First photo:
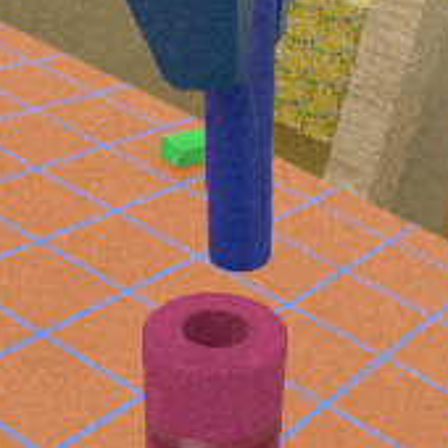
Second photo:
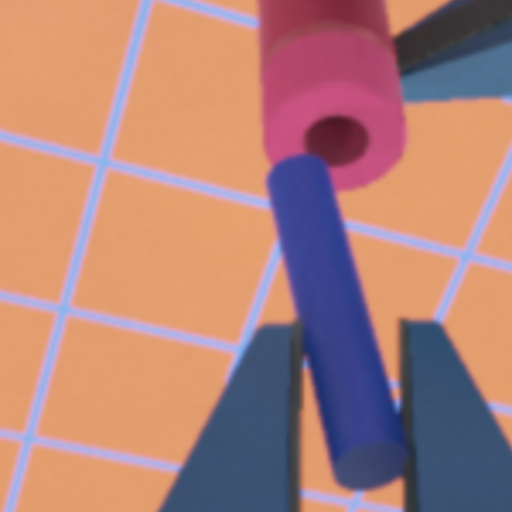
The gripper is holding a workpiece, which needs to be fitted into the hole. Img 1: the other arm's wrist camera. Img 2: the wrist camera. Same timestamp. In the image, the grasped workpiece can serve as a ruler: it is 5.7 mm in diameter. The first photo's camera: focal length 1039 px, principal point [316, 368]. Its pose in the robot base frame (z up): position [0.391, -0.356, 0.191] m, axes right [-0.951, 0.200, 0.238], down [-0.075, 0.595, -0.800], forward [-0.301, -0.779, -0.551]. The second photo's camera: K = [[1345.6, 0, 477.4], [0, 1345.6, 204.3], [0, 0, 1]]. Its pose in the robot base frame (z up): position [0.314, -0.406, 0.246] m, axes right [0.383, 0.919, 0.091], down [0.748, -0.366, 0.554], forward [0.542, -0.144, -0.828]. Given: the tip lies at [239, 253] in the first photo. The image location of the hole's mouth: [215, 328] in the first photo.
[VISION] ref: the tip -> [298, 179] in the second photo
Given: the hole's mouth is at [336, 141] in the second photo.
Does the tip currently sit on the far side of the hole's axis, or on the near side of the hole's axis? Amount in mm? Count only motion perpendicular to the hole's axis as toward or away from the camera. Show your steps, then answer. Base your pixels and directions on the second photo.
The second photo: tip at [298, 179], hole at [336, 141]
The first photo: tip at [239, 253], hole at [215, 328]
Let g be the gap along the axis, d the offset away from the second photo's camera, and s the offset to the right in the second photo
s ≈ -3.7 mm
In the second photo it looks 2.9 mm out along the axis: 0.64 g + 0.77 d + 0.02 s = 2.9
In the first photo it looks 2.0 mm across the axis (right is positive): -0.97 d - 0.25 s = 2.0
Solving: g = 6.0 mm, d = -1.1 mm
Answer: near side, 1.1 mm

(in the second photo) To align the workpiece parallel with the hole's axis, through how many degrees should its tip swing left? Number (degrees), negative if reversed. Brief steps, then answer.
Tip at [298, 179]
30 mm back along its center line: [367, 451]
If it were straight, that would be at [317, 457]
The difference has a component of 50.9 px right
At about 14.08 px/mm, that's 50.9 / 14.08 = 3.6 mm
Its back end leans asin(3.6 / 30) = 7° that way, so its tip points left
Answer: -7
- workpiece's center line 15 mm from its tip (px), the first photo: [239, 103]
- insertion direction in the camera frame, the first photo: [-0.07, 0.81, 0.58]
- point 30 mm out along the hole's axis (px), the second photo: [362, 396]
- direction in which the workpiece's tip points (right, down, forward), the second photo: [-0.26, -0.66, 0.70]
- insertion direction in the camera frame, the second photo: [-0.14, -0.67, 0.72]
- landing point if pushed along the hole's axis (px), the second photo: [294, 135]
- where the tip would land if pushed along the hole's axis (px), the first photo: [237, 309]

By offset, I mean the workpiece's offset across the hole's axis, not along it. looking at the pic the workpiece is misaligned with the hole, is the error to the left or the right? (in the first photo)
to the right

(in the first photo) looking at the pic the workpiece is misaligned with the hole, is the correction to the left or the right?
to the left
